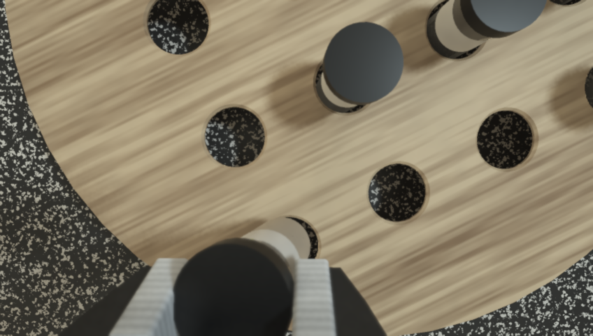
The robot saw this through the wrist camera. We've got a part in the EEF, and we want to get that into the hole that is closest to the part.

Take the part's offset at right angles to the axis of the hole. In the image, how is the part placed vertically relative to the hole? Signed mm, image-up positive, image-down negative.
+4.5 mm

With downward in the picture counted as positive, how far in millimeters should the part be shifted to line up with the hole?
+4.5 mm

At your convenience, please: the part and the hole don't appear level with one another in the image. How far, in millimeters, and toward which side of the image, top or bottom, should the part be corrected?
Toward the bottom, 4.5 mm

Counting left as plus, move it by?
-2.2 mm

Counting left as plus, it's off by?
2.2 mm

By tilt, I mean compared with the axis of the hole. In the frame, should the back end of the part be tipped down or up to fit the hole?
down

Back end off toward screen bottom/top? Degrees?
Toward screen top, 4°

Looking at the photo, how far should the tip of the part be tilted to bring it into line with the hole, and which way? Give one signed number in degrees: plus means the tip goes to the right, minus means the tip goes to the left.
-10°

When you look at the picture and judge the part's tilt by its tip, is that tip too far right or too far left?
The tip is too far right.
